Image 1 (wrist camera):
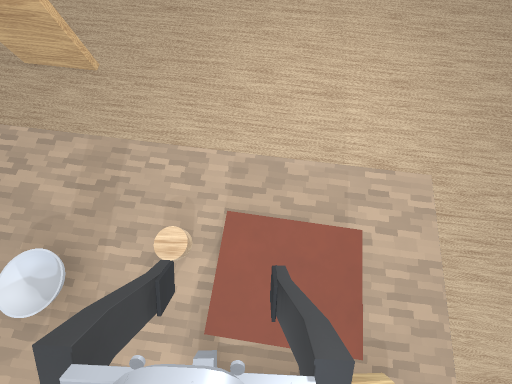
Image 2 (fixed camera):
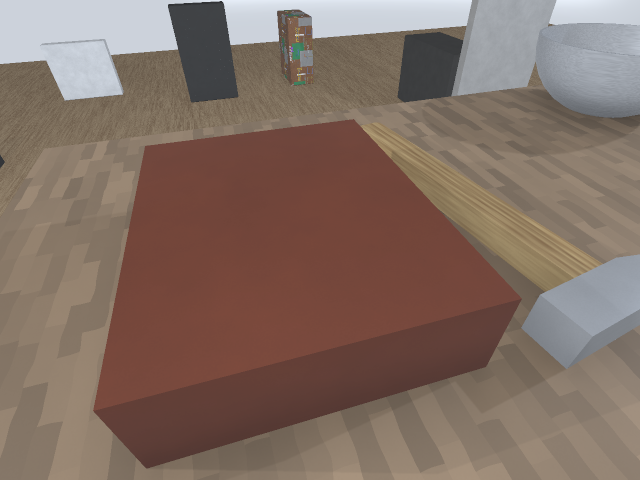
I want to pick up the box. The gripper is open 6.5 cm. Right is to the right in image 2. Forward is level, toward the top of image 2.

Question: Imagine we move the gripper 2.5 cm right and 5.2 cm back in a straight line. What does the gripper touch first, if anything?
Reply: Nothing
